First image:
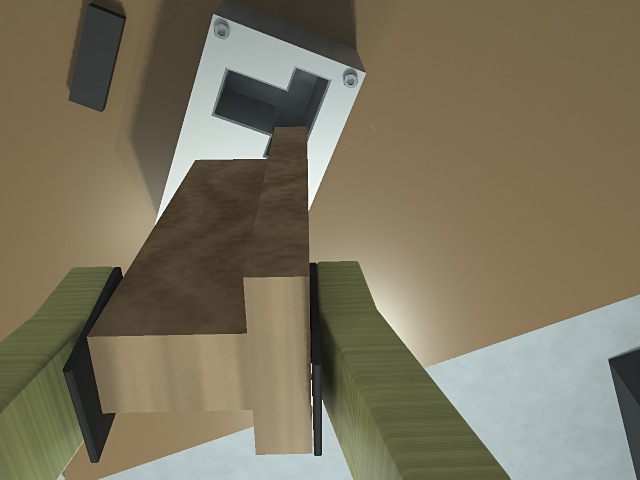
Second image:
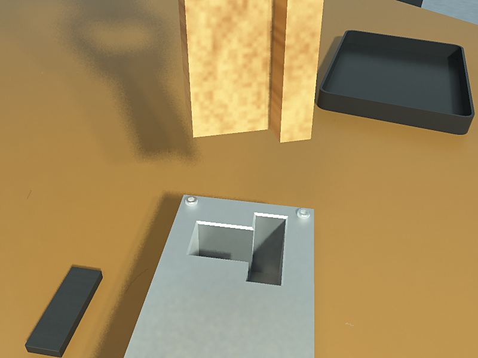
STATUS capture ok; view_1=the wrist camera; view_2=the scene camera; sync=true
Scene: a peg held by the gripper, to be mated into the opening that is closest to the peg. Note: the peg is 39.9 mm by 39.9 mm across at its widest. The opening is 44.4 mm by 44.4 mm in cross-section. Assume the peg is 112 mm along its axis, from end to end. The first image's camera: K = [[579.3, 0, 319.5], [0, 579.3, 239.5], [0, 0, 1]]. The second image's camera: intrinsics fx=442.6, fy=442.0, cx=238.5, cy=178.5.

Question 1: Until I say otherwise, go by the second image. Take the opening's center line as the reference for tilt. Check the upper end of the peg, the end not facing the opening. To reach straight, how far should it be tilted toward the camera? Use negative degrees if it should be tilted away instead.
6°

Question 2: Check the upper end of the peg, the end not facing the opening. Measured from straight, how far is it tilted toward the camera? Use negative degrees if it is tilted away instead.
-6°

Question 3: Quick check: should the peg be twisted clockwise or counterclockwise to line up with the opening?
clockwise

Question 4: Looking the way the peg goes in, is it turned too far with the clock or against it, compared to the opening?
Against it

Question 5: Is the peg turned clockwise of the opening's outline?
No.

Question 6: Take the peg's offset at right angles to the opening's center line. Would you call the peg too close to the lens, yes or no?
Yes

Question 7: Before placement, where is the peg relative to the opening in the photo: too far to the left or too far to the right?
It's too far to the left.

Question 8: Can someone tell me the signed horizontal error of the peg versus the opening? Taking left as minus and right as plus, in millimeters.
-1 mm

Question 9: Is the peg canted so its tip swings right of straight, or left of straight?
Right

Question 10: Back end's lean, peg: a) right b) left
b

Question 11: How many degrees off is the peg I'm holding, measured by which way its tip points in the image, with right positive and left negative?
2°
